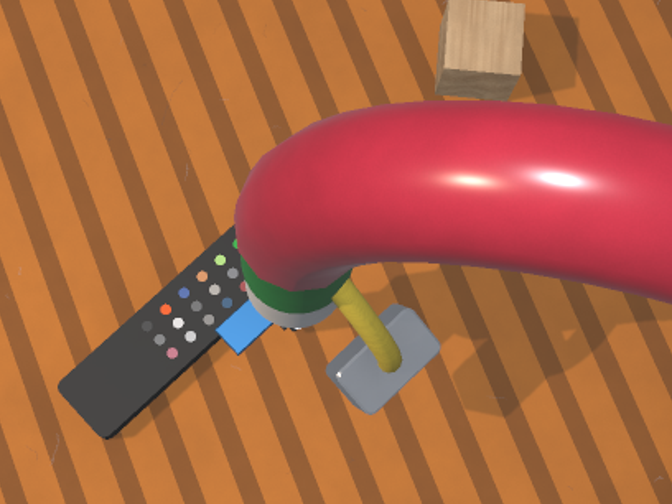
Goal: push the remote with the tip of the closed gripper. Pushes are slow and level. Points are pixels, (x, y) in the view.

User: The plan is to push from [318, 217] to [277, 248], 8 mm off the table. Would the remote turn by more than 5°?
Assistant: No.

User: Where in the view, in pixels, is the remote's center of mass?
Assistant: [183, 321]
